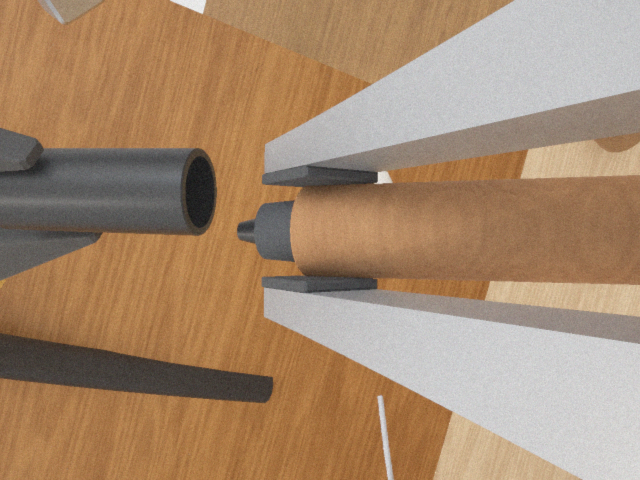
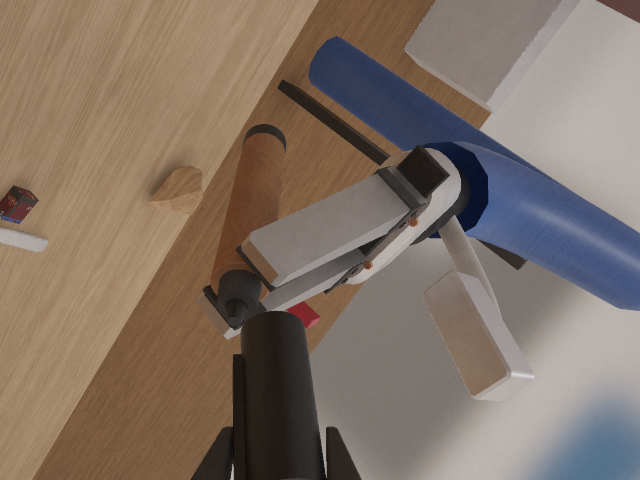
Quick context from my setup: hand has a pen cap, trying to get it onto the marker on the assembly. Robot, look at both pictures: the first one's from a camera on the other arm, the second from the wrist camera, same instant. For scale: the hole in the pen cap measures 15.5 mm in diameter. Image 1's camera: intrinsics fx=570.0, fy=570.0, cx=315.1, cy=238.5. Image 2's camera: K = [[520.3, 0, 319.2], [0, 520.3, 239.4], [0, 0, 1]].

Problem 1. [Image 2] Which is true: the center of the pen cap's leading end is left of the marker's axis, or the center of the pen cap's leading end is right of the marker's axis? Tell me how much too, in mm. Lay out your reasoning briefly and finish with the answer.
Leading end at [273, 331], marker at [234, 321]
Gap along the axis ≈ 5.1 mm
Pushed straight on, it lands at [274, 318]
Its miss has a component of 39.4 px right
Scale that way ≈ 3.35 px/mm
Offset = 39.4 / 3.35 = 11.8 mm
Answer: 11.8 mm right
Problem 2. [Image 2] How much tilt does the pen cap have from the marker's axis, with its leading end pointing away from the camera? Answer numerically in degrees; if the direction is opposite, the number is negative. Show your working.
Leading end at [273, 331]
30 mm back along its center line: [280, 426]
If it were straight, that would be at [264, 423]
The difference has a component of 2.4 px farther from the camera
At about 2.3 px/mm, that's 2.4 / 2.3 = 1.0 mm
Its tail end leans asin(1.0 / 30) = 2° that way, so its leading end points closer to the camera
Answer: -2
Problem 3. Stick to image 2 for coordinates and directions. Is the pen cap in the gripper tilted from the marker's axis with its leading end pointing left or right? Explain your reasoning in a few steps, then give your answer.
Leading end at [273, 331]
30 mm back along its center line: [280, 426]
If it were straight, that would be at [264, 423]
The difference has a component of 16.8 px right
At about 4.03 px/mm, that's 16.8 / 4.03 = 4.2 mm
Its tail end leans asin(4.2 / 30) = 8° that way, so its leading end points left
Answer: Left
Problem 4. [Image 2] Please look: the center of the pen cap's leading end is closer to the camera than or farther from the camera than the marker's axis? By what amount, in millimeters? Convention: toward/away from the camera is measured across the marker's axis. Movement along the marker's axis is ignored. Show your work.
Image 2: leading end at [273, 331], marker at [234, 321]
Image 1: leading end at [200, 192], marker at [241, 231]
Let g be the gap along the axis, d the offset away from image 2's camera, and s the offset to the right in image 2
s ≈ 11.8 mm
In image 2 it looks 1.1 mm out along the axis: 0.74 g + 0.67 d - 0.03 s = 1.1
In image 1 it looks -8.4 mm across the axis (down is positive): 0.88 d - 0.47 s = -8.4
Solving: g = 4.9 mm, d = -3.2 mm
Answer: 3.2 mm closer
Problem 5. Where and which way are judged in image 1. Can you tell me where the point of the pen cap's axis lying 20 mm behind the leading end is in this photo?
[116, 190]
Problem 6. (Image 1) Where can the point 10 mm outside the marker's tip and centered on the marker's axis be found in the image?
[202, 231]
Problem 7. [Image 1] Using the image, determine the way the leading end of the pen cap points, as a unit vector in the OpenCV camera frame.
[0.98, 0.03, -0.21]
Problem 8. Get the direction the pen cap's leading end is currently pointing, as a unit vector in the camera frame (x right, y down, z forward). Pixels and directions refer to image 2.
[-0.13, -0.66, 0.74]
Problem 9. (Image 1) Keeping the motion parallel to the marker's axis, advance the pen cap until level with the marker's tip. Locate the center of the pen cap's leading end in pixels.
[221, 191]
